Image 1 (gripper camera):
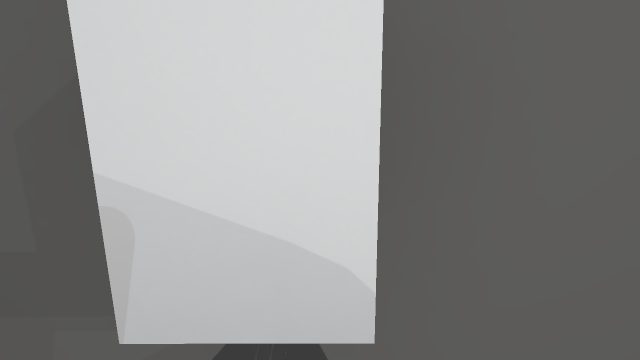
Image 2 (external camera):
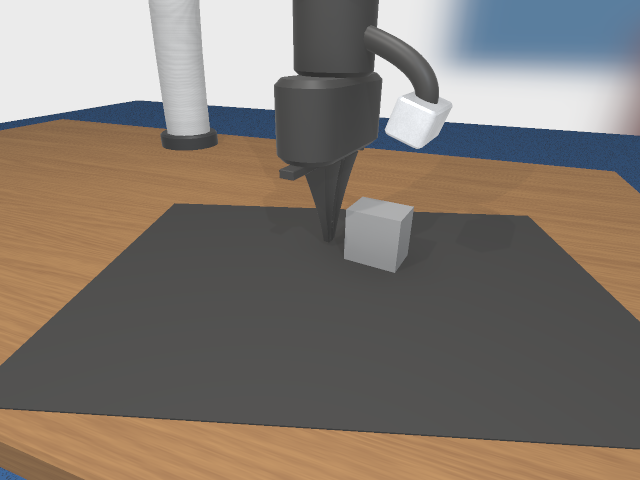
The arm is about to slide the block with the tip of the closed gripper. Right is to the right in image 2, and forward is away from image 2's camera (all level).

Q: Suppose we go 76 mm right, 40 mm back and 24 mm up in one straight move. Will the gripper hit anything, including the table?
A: Yes
